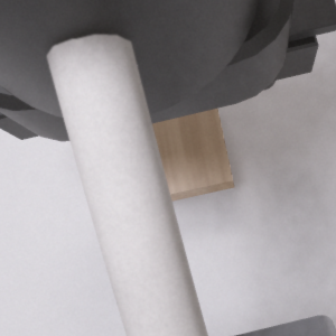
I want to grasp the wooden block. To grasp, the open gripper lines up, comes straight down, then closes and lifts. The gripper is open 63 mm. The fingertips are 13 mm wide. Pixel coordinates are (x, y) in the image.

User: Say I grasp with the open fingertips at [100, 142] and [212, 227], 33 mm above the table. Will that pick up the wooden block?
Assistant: No.
